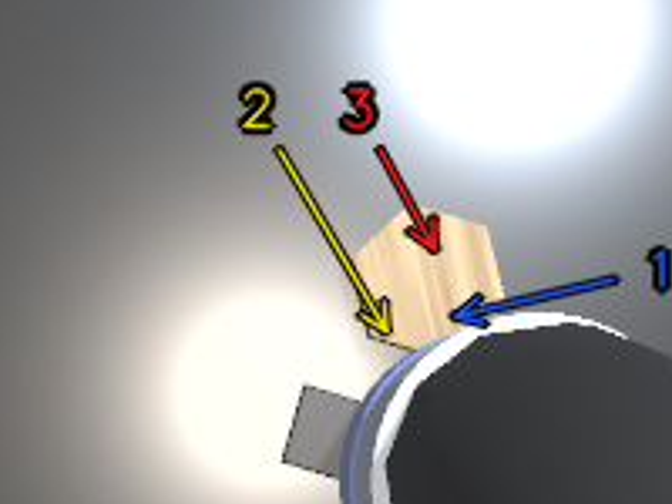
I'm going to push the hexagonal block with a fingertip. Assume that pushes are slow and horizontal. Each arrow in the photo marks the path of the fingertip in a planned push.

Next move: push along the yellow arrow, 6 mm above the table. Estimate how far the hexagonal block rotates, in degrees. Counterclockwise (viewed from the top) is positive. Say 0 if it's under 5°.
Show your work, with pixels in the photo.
The push goes from (279, 149) to (386, 331).
In the photo, it goes mostly down.
The center of mass is at (426, 282).
The push's line passes left of the center of mass.
Pushing down, left of the center of mass, turns it counterclockwise.
Answer: 55
